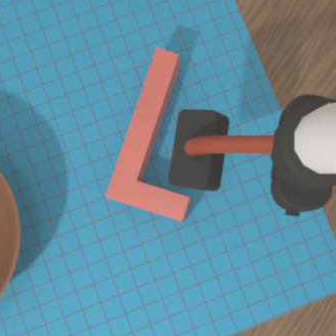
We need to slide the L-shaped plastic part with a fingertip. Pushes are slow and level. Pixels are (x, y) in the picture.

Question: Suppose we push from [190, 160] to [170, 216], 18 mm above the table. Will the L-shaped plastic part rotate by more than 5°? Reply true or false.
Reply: true
